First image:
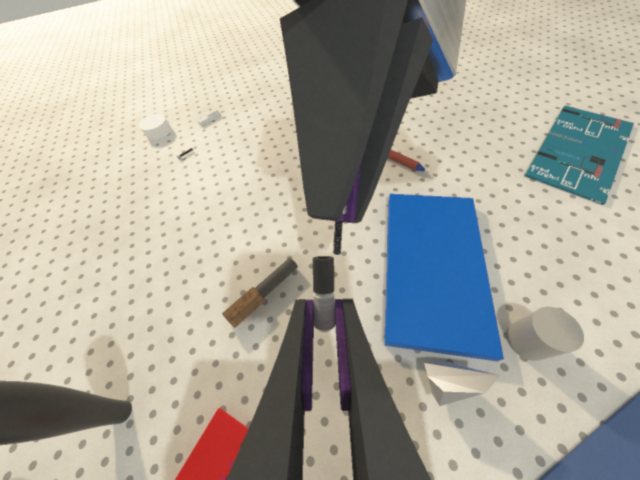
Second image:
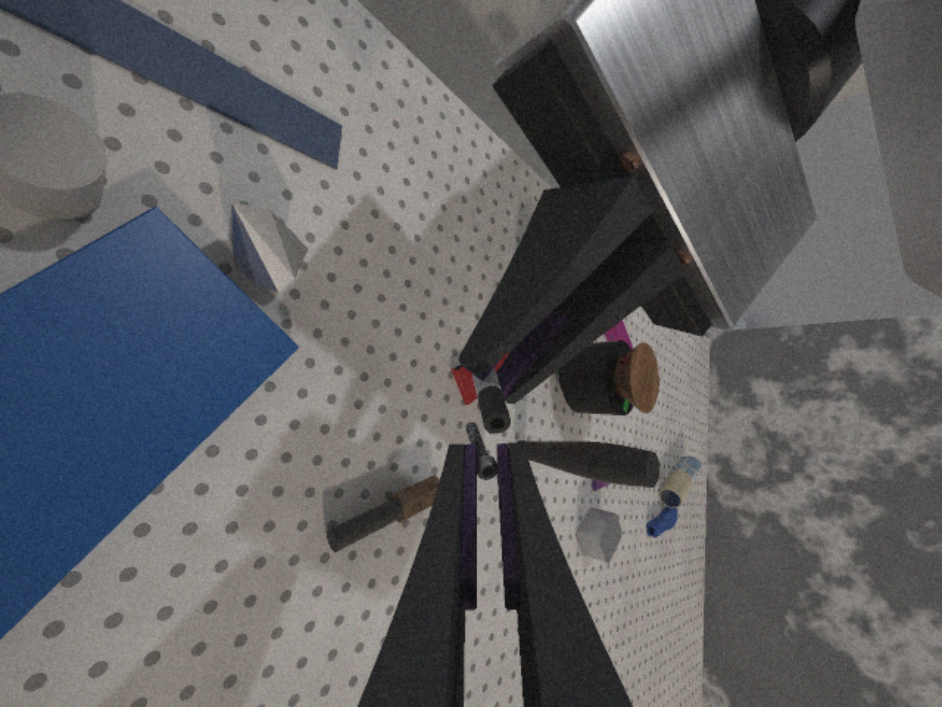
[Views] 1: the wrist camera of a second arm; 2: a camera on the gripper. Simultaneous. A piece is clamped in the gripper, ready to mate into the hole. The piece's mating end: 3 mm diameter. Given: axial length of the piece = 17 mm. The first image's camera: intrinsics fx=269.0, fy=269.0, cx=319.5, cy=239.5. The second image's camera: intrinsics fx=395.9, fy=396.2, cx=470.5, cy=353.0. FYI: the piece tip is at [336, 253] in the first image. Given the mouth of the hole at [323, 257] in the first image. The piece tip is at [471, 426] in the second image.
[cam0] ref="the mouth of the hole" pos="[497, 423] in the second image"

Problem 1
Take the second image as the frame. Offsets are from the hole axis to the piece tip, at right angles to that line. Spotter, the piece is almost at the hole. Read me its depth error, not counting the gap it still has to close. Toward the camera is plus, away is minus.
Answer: +1 mm

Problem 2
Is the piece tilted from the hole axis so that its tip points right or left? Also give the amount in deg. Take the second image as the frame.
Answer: left, 6.5°

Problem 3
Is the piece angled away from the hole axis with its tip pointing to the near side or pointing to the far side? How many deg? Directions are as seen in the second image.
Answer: far side, 7.7°

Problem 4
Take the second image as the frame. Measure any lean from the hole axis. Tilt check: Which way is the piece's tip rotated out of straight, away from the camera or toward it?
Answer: The tip is rotated 7.7° away from the camera.

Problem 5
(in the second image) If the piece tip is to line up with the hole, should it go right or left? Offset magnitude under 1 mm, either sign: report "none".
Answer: right

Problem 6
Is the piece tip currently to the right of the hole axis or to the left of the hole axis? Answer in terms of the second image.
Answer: left
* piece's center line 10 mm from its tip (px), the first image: [338, 224]
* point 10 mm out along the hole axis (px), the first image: [322, 226]
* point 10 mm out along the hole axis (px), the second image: [505, 454]
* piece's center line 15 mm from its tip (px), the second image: [486, 467]
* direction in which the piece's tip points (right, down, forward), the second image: [-0.22, -0.41, 0.88]
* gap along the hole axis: 0 mm
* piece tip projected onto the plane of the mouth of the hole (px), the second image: [470, 425]
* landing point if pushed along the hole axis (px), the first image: [336, 254]

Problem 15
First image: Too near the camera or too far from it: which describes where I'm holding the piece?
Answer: Too far from it.

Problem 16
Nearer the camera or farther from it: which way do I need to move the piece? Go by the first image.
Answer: Nearer the camera.
